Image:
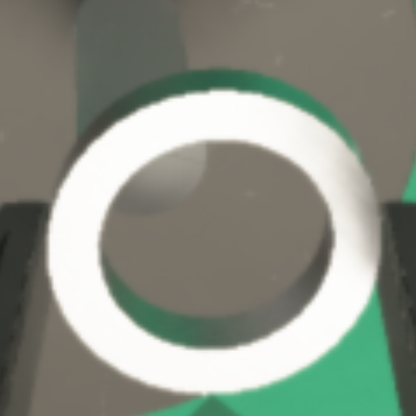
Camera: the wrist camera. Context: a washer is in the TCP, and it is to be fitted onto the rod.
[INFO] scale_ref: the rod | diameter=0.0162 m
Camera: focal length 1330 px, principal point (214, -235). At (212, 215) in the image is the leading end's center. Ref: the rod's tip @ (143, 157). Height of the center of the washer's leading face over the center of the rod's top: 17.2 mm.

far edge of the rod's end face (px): (152, 213)
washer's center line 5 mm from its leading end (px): (215, 240)
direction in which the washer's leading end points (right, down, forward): [-0.07, -0.22, 0.97]
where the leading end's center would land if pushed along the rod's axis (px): (197, 140)
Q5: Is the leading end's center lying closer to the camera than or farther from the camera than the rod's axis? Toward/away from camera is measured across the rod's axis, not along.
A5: closer
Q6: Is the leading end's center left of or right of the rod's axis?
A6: right
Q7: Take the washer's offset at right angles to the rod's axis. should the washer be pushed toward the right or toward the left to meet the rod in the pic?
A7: toward the left
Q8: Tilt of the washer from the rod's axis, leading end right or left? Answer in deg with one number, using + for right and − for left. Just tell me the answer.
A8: +3
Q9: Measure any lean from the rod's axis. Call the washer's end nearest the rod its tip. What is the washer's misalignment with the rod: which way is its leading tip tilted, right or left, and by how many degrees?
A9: Right, 3 degrees
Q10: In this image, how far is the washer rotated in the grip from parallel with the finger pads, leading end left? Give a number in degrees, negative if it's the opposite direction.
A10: +4
